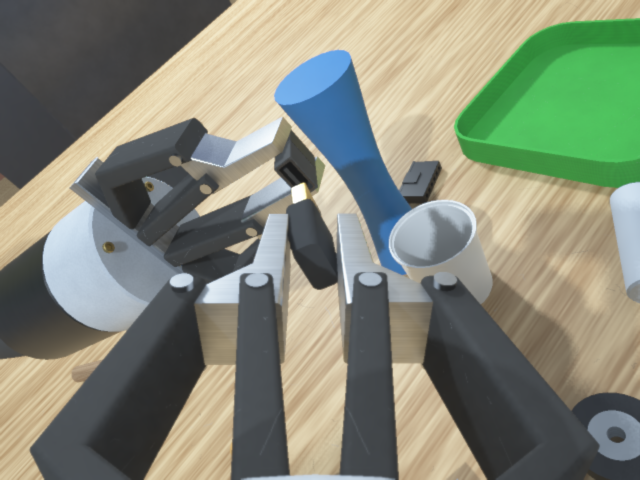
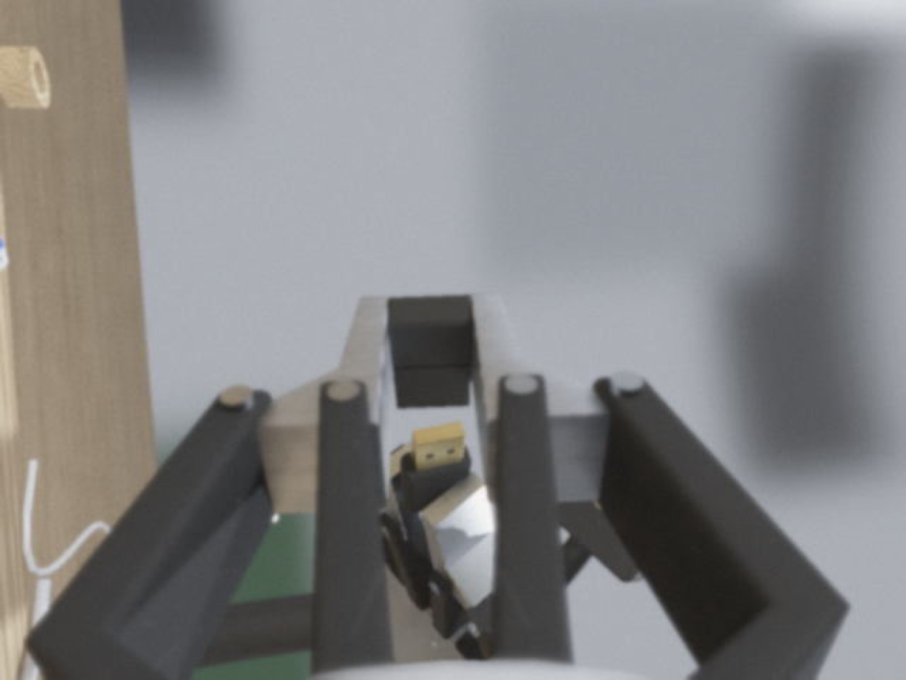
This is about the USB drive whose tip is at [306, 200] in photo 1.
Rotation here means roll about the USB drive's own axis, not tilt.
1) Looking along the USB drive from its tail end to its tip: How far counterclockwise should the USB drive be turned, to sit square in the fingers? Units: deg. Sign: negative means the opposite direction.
-24
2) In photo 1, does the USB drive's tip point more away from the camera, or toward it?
away
